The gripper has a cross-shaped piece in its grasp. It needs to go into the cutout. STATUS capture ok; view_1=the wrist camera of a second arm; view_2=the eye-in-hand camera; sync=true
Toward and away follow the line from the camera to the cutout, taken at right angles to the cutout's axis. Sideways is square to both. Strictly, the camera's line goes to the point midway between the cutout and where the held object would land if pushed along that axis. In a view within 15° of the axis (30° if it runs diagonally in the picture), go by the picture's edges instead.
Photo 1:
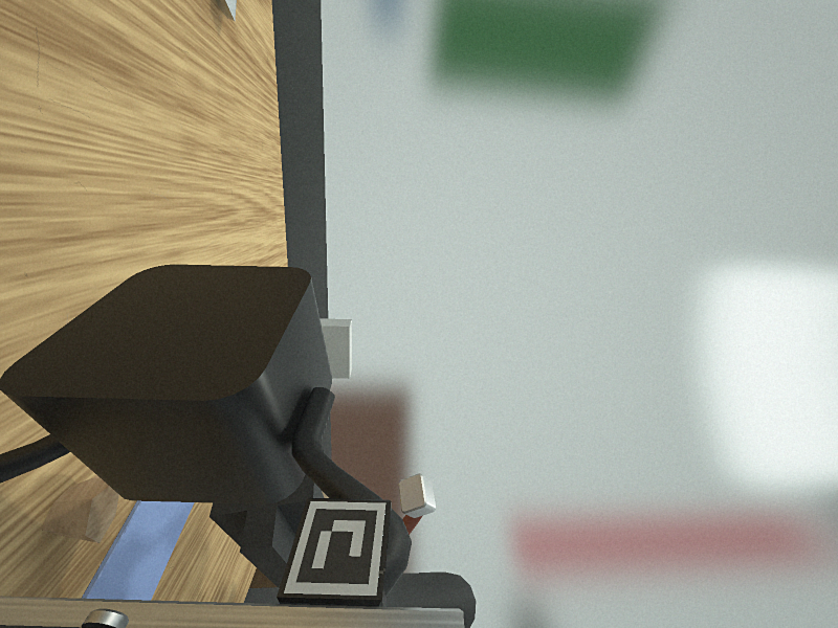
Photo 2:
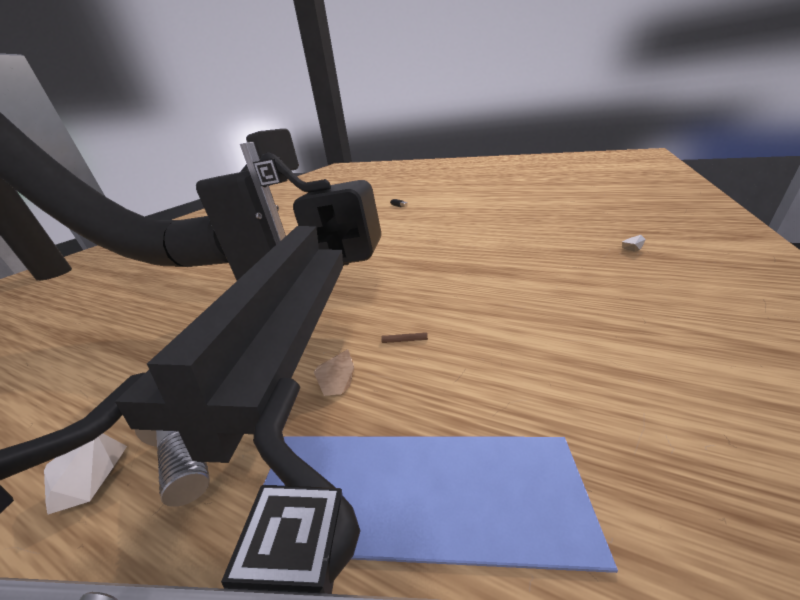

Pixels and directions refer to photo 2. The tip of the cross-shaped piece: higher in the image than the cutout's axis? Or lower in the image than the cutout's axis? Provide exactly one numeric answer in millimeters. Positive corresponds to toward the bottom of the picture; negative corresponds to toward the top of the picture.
2.2

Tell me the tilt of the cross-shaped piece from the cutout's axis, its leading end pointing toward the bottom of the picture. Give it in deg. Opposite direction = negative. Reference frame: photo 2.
-1

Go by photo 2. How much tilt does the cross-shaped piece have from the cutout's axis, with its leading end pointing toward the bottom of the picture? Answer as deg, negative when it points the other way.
-1

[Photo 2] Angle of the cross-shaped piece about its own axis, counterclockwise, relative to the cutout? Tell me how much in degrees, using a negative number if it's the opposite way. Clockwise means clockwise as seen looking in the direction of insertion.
-11

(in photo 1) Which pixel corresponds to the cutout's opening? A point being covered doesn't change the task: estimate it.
(236, 426)

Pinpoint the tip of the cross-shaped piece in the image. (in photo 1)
(264, 493)

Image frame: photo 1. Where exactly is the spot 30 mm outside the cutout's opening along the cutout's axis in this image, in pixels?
(260, 472)

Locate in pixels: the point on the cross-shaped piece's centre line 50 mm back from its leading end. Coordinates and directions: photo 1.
(290, 532)

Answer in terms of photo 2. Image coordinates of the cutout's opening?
(332, 233)

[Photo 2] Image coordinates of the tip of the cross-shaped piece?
(310, 257)

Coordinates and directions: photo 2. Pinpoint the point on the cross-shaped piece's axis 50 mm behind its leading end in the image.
(281, 297)

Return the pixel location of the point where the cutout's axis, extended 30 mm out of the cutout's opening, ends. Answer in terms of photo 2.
(318, 246)

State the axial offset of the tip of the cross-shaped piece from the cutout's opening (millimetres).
44.6 mm

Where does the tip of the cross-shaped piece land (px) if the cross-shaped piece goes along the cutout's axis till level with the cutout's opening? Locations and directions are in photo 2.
(331, 235)

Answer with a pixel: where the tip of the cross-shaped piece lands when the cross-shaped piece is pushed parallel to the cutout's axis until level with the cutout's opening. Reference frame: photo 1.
(228, 429)

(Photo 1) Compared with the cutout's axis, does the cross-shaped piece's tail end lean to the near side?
no

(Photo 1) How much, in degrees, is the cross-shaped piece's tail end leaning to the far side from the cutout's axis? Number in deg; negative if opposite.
4

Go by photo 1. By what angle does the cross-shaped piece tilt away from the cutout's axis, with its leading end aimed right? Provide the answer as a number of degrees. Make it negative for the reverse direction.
-1
